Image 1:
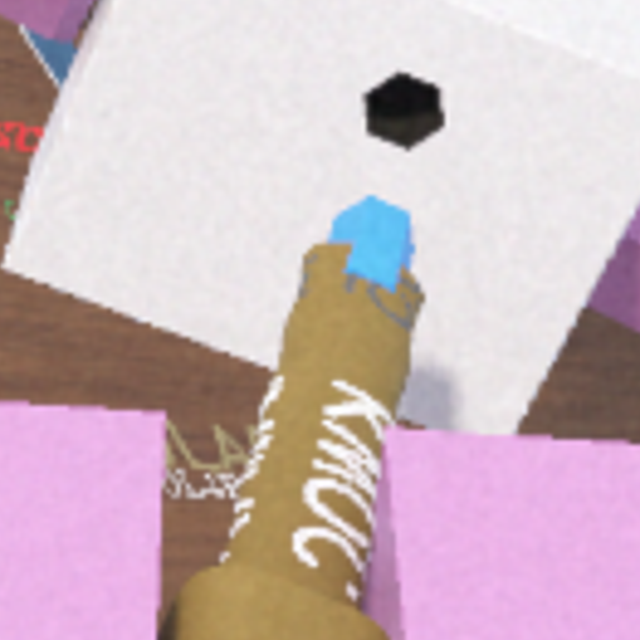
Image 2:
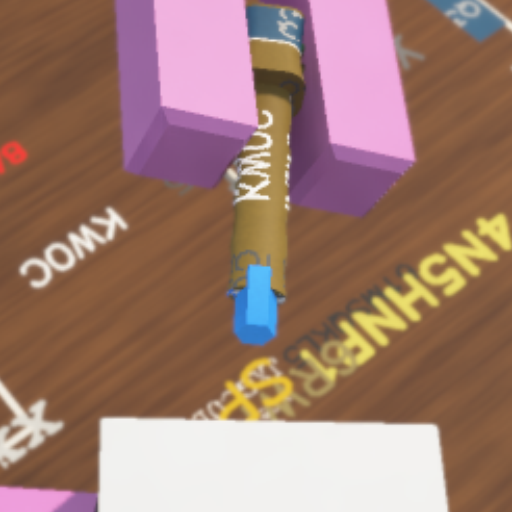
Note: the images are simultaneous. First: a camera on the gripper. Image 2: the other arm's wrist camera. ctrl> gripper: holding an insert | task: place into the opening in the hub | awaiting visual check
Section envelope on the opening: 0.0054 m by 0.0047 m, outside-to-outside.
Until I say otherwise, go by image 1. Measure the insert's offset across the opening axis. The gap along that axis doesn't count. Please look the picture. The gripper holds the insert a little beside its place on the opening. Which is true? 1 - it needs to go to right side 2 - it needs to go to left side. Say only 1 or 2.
1

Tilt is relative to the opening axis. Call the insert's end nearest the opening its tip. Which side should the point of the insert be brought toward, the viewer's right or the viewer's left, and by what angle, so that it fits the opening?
The viewer's left, 6°
